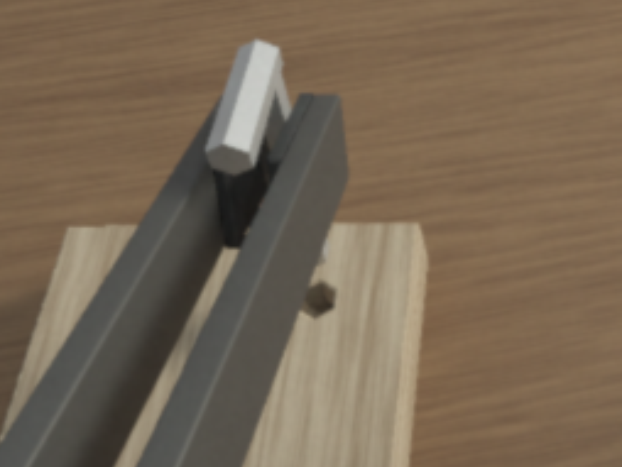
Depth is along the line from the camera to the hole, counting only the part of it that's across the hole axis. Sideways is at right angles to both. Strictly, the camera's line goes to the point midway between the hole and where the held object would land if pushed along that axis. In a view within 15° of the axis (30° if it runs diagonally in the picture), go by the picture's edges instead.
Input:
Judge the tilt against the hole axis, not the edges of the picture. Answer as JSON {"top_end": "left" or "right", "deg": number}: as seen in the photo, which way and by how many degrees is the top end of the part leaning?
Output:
{"top_end": "right", "deg": 3}
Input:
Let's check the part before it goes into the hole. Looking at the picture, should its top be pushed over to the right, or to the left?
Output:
Left
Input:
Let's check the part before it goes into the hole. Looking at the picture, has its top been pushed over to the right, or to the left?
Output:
Right
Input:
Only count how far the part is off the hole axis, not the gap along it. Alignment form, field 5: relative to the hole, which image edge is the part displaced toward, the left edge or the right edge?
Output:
Right edge
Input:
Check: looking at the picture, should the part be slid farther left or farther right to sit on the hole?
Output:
Farther left
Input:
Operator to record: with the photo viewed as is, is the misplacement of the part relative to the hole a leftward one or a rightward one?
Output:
Rightward
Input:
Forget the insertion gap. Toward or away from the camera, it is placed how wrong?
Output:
Too far away from the camera
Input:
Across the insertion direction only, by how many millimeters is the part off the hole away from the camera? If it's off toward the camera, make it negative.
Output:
+3 mm
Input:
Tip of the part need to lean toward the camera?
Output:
No
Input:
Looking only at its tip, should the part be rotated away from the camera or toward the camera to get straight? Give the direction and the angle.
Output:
Away from the camera, 6°
